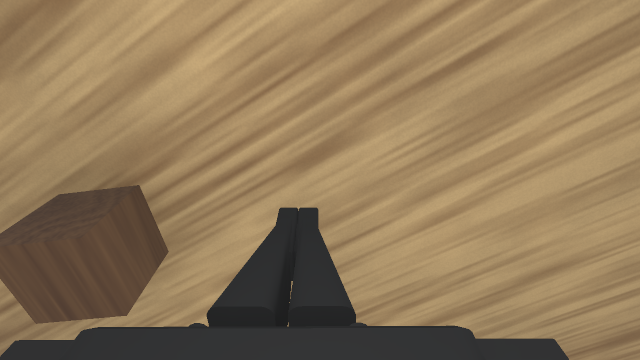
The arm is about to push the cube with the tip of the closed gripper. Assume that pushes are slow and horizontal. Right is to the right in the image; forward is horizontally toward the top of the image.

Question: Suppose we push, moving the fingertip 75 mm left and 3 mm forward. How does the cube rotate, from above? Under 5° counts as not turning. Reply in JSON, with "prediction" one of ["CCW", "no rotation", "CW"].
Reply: {"prediction": "CCW"}
